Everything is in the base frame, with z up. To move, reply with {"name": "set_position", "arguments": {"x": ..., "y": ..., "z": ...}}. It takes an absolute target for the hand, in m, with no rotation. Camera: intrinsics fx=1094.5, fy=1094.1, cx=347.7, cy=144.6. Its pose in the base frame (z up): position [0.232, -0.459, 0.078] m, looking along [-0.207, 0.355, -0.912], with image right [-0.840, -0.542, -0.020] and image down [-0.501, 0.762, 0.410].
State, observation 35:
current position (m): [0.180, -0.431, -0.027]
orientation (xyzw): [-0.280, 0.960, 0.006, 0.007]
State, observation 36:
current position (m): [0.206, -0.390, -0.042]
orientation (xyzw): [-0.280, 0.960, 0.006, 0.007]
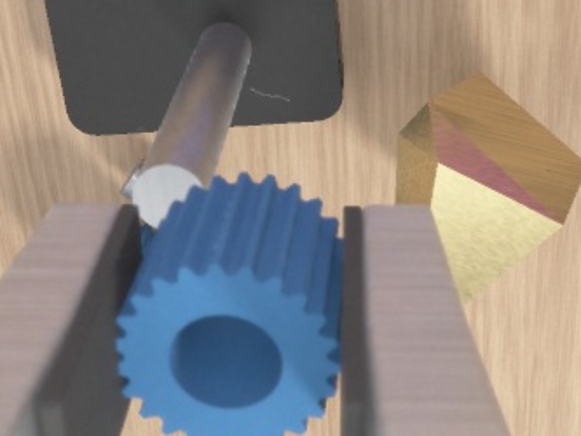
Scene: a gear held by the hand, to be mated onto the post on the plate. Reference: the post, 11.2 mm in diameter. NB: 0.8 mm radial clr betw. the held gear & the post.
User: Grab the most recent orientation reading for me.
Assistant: [-0.280, 0.960, 0.006, 0.007]
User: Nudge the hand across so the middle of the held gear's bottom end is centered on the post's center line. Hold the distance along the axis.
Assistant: {"name": "set_position", "arguments": {"x": 0.217, "y": -0.379, "z": -0.042}}
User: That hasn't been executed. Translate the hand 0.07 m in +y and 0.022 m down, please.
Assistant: {"name": "set_position", "arguments": {"x": 0.206, "y": -0.320, "z": -0.064}}
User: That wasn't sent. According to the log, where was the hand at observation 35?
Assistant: [0.180, -0.431, -0.027]
